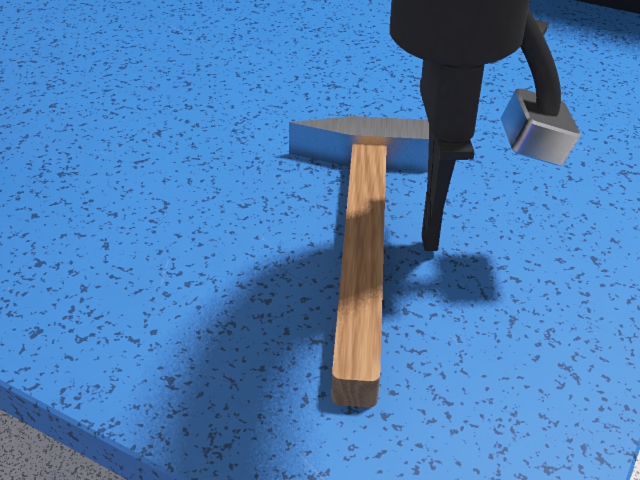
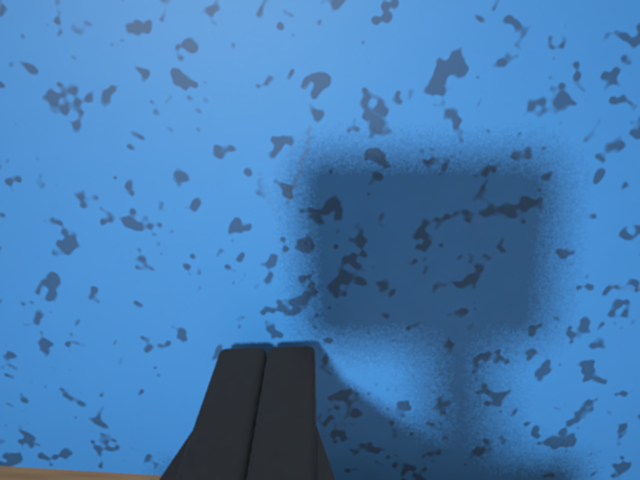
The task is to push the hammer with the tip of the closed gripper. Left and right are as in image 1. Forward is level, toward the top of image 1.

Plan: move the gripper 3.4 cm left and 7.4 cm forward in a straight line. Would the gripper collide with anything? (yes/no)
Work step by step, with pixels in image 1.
Path of the gripper's tip: [429, 243] to [374, 181]
Height above the table: 0.5 cm to 0.5 cm
After 5.4 cm, a finger hits the hammer at [385, 175].
Answer: yes
